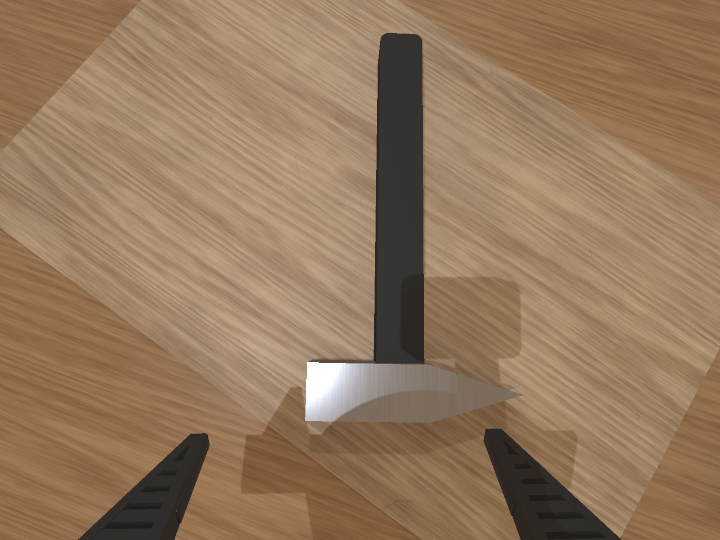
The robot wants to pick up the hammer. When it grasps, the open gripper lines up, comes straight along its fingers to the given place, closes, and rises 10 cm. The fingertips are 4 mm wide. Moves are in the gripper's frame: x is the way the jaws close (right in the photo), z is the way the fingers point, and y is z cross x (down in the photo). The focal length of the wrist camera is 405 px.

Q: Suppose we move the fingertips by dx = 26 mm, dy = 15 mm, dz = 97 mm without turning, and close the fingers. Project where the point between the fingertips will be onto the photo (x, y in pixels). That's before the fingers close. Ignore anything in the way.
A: (399, 303)

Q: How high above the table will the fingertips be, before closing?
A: 6 mm

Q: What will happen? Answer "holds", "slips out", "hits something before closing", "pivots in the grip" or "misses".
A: holds
